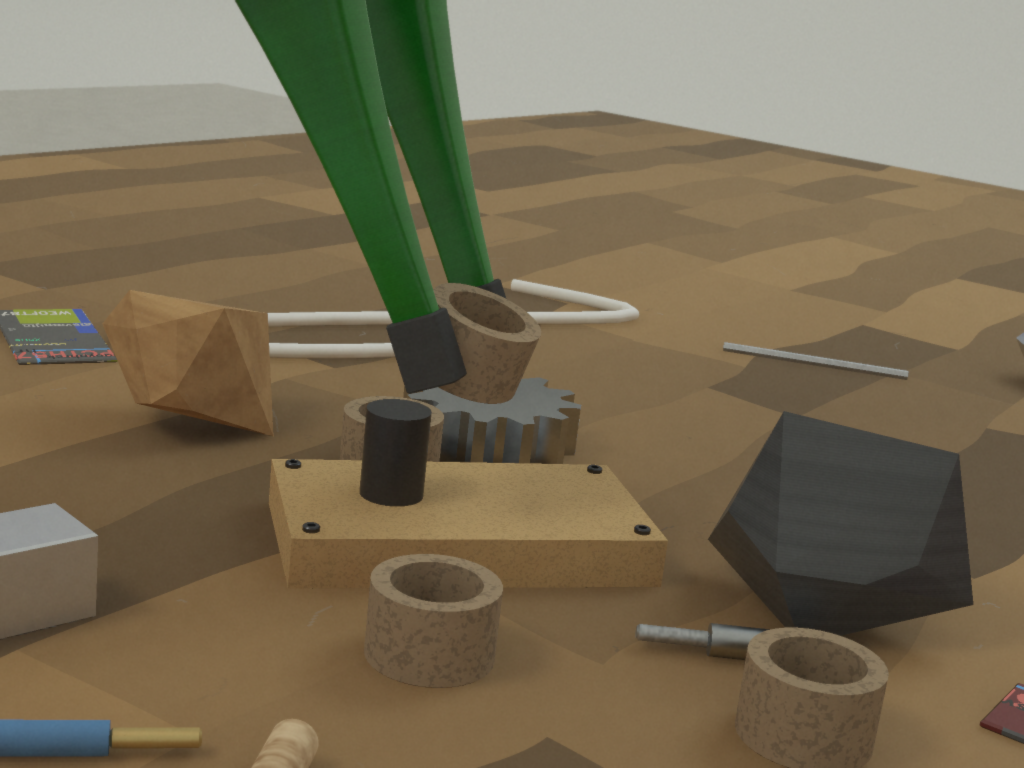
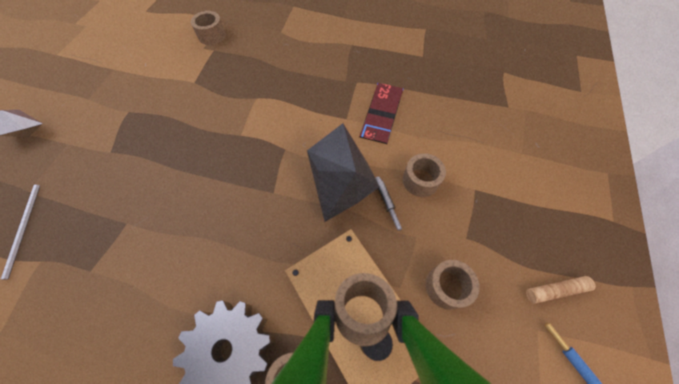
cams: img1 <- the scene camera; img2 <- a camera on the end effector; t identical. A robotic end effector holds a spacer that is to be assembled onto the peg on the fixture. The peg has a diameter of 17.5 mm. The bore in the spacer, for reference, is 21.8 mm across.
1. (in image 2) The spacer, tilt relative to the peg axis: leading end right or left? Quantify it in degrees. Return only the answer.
1° left

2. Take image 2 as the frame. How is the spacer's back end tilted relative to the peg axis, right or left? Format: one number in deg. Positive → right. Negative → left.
1

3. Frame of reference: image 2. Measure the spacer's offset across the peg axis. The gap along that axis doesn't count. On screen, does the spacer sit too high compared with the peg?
Yes

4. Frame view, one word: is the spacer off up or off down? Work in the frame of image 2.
up

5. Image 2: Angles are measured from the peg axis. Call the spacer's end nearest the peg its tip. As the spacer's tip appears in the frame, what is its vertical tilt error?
Tip tilted down

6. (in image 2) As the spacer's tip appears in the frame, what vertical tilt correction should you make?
Tip tilted up

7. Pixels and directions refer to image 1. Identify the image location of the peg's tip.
(399, 409)

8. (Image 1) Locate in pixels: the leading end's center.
(461, 373)

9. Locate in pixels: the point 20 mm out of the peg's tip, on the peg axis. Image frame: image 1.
(405, 337)

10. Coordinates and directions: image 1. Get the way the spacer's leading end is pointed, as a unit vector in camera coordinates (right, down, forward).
[-0.37, 0.84, 0.39]

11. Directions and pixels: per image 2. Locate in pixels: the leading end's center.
(362, 315)

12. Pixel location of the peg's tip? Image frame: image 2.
(377, 343)

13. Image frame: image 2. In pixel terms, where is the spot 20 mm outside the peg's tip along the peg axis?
(381, 344)

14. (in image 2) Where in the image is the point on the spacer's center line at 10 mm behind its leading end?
(364, 308)

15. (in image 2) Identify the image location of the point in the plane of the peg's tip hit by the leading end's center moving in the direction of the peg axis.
(361, 316)

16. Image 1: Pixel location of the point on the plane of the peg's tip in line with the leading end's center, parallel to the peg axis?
(457, 411)

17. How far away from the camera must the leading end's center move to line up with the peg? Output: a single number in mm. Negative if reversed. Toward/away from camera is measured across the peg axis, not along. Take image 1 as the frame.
-2.9

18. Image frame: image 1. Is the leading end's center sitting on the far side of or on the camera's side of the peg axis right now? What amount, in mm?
2.9 mm to the far side
